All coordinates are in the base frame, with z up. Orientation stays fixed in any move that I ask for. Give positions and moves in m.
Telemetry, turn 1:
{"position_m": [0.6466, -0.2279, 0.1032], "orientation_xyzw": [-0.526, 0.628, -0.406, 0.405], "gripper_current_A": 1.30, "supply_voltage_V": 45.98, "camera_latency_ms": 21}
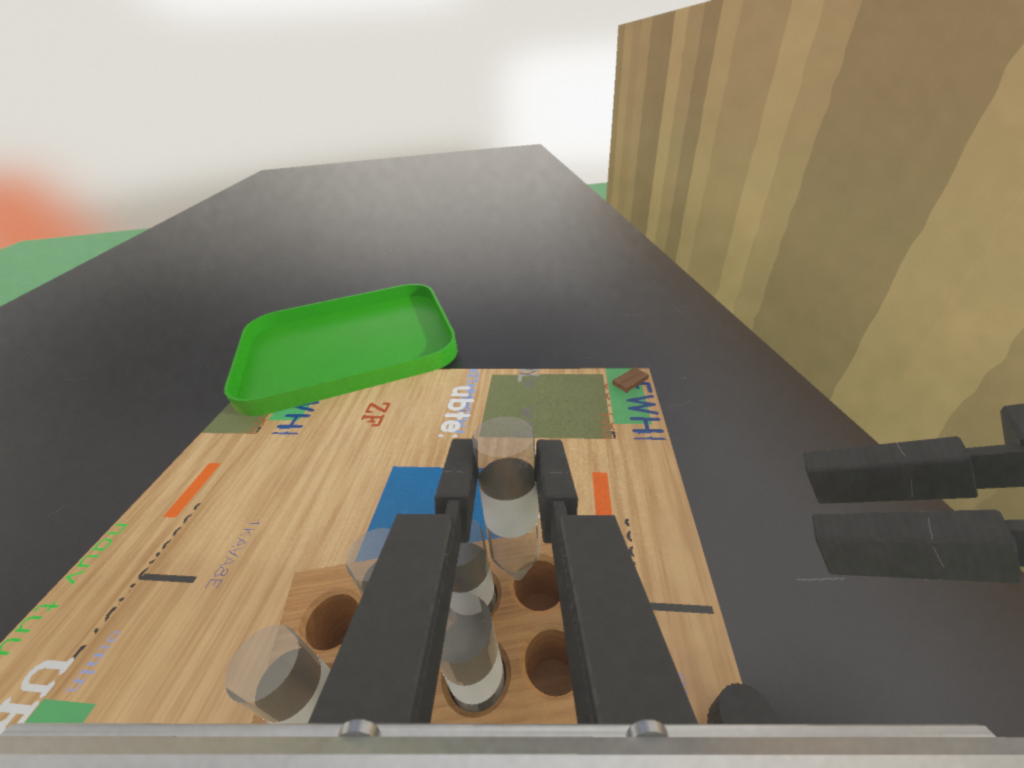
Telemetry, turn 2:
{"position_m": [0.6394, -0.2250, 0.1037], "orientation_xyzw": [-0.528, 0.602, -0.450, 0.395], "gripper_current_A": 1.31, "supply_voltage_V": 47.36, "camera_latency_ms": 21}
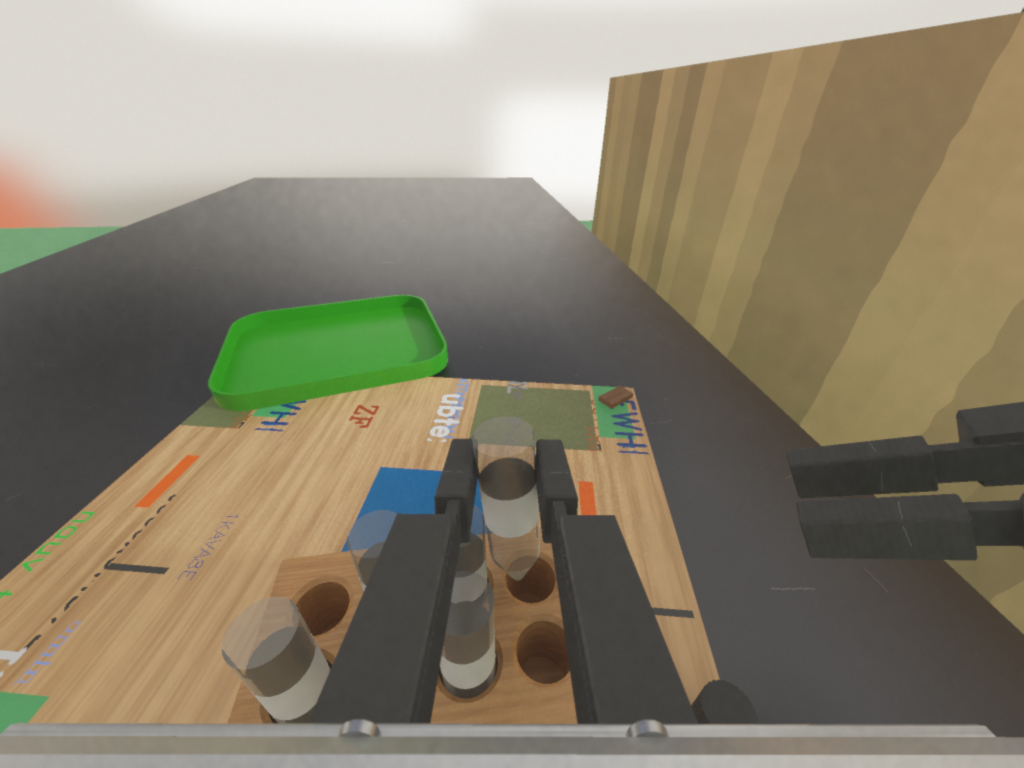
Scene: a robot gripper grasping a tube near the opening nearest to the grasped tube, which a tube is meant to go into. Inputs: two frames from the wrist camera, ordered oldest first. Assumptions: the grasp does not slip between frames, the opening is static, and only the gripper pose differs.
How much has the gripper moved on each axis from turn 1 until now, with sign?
[-0.0072, 0.0029, 0.0005]
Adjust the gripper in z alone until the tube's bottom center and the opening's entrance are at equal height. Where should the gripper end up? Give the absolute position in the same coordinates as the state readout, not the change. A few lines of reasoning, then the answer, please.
Now at [0.6394, -0.2250, 0.1037]
Move by [0.0000, 0.0000, -0.0064]
x: 0.6394 + 0.0000 = 0.6394
y: -0.2250 + 0.0000 = -0.2250
z: 0.1037 - 0.0064 = 0.0973
Answer: [0.6394, -0.2250, 0.0973]
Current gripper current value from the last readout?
1.31 A
